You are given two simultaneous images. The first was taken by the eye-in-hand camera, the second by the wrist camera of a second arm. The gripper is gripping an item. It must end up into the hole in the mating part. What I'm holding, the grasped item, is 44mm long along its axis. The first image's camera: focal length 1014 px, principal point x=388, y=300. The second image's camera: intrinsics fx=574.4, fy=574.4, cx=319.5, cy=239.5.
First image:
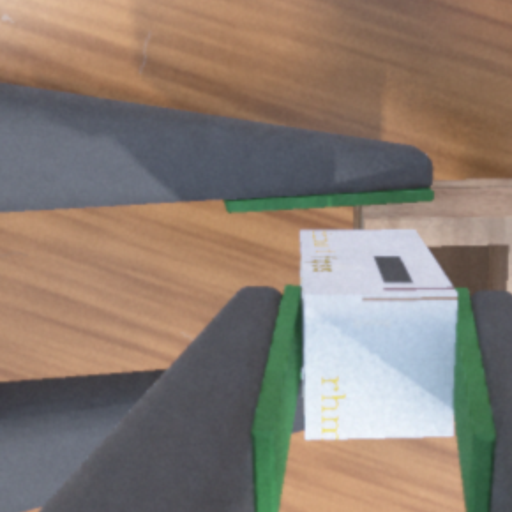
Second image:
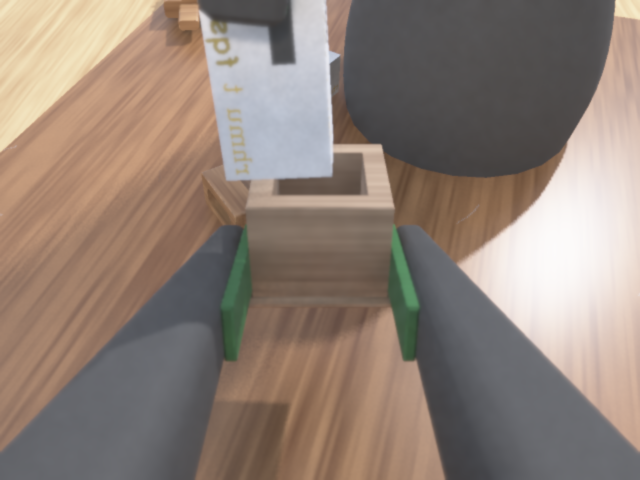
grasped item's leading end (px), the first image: x=357, y=286
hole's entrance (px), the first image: x=450, y=301
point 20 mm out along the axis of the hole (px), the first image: x=463, y=338
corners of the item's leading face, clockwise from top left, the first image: x=299, y=230, x=415, y=229, x=412, y=340, x=300, y=341
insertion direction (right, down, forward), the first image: [-0.05, -0.31, 0.95]
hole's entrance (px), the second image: x=320, y=172
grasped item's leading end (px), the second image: x=283, y=157
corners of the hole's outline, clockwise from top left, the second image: x=277, y=152, x=362, y=152, x=368, y=195, x=271, y=195
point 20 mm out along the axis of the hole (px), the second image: x=320, y=90
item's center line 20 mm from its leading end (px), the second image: x=272, y=55
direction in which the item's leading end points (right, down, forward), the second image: [0.06, 0.85, 0.53]
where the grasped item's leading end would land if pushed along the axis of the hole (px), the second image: x=285, y=211
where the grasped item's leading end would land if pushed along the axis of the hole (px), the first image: x=355, y=265
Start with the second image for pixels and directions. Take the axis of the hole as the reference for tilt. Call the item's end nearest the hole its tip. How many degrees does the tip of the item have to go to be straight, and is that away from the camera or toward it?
2.9°, away from the camera
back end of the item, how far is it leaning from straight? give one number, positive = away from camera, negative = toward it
+2.9°
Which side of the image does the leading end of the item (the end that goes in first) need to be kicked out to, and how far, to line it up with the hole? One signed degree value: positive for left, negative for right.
3.3°
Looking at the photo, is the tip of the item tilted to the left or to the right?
To the right.
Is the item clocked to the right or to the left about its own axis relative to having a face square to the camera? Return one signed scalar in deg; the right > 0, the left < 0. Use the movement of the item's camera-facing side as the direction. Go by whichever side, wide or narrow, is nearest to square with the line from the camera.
-7.0
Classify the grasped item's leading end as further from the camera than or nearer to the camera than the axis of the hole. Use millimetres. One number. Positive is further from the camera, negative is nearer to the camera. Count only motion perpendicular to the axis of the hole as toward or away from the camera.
-17
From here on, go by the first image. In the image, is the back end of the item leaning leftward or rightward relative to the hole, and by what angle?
Rightward, 3.4°
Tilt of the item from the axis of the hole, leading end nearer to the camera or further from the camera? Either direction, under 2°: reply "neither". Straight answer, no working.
further
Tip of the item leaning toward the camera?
No
